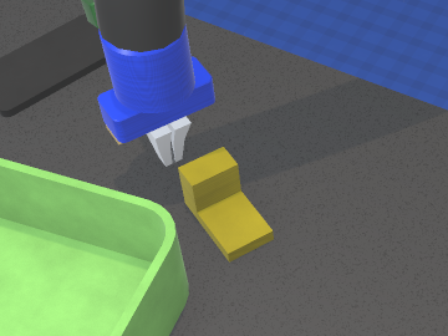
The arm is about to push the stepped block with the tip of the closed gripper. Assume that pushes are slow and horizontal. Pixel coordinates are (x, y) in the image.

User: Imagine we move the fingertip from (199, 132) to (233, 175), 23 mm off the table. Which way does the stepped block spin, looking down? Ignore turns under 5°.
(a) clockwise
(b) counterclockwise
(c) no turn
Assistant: a
